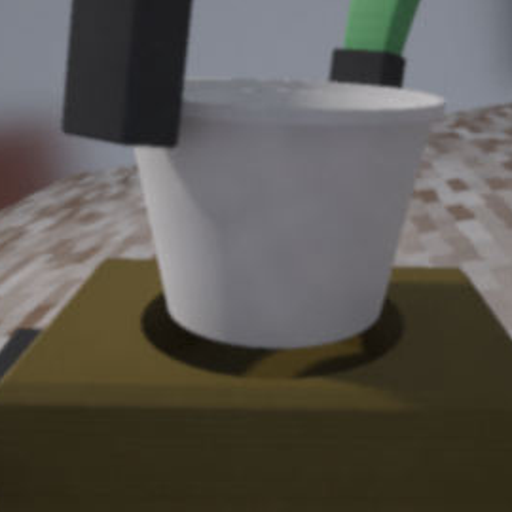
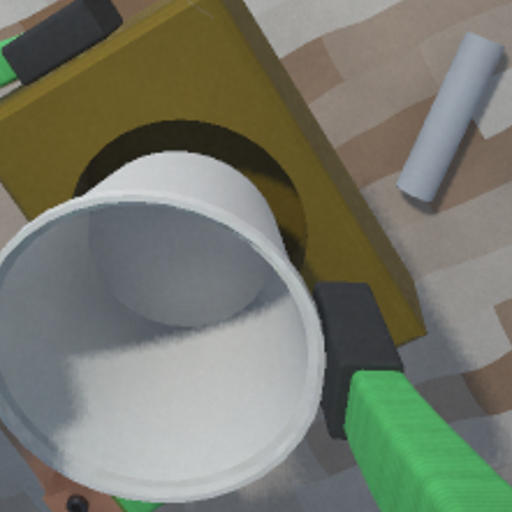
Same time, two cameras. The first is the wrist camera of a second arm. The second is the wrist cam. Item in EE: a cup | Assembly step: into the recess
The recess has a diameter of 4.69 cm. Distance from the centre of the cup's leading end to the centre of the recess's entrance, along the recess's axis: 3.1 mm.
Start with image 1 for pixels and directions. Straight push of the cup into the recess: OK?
Yes. It's lined up and straight, so push it straight in.
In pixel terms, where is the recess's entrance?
(274, 313)
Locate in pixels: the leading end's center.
(275, 299)
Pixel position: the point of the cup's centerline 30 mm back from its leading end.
(280, 132)
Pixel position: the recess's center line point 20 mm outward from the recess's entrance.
(277, 206)
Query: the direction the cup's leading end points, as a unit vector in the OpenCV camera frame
[-0.05, 0.97, 0.25]
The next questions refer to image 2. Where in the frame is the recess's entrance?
(186, 233)
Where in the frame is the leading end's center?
(180, 242)
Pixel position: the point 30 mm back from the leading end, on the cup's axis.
(153, 332)
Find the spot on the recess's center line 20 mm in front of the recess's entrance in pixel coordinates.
(170, 286)
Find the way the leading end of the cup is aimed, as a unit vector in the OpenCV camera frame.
[0.11, -0.30, 0.95]
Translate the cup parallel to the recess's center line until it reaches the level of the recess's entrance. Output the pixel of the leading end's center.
(183, 235)
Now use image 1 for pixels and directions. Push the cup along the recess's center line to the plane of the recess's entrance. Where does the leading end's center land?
(275, 315)
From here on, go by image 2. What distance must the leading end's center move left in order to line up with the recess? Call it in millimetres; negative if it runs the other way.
-0.5
